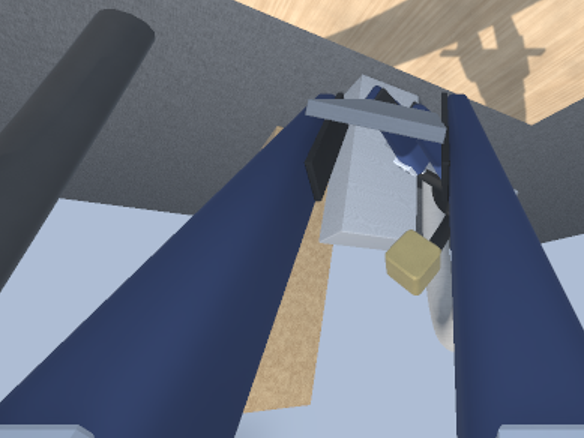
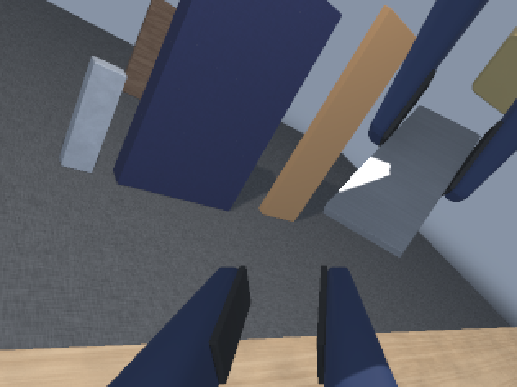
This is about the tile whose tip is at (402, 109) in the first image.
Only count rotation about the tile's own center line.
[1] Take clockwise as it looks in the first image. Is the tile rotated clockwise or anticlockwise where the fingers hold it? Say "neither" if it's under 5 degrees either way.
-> clockwise
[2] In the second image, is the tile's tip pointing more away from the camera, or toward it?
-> toward
